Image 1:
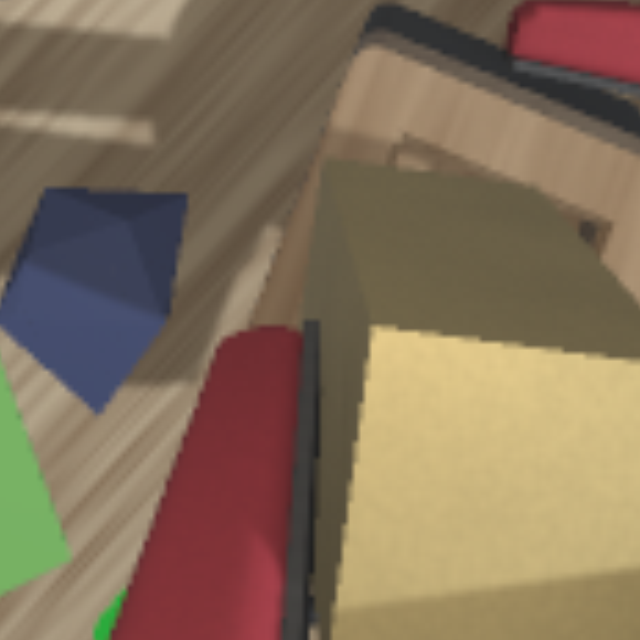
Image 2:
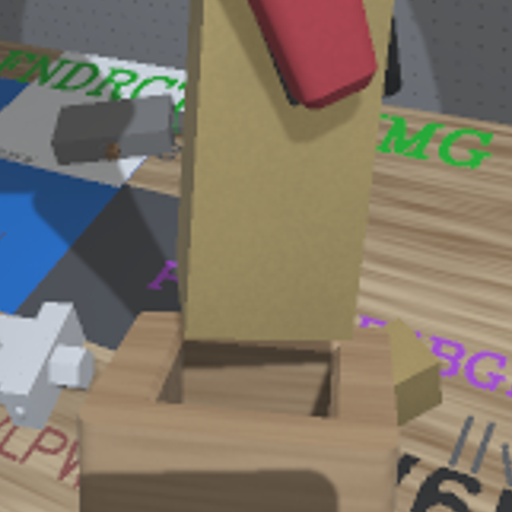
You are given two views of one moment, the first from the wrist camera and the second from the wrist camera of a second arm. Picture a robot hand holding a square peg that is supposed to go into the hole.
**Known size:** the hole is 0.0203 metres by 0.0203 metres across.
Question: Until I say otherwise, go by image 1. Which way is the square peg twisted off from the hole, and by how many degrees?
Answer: Counterclockwise, 13.7°
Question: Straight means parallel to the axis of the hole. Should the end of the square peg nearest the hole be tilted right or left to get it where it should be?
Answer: right
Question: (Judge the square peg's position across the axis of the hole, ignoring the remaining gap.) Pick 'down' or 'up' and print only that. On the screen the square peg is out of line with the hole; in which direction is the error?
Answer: up
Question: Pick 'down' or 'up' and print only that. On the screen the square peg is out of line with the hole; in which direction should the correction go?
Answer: down
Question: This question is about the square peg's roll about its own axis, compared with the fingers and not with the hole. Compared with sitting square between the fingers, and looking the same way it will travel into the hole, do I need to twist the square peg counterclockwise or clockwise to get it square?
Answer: counterclockwise
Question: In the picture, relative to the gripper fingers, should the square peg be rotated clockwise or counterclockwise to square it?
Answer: It should be rotated counterclockwise.
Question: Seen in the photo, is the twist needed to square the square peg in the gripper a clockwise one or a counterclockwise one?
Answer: It's a counterclockwise twist.
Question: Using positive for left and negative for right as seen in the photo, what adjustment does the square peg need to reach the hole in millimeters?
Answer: -4 mm
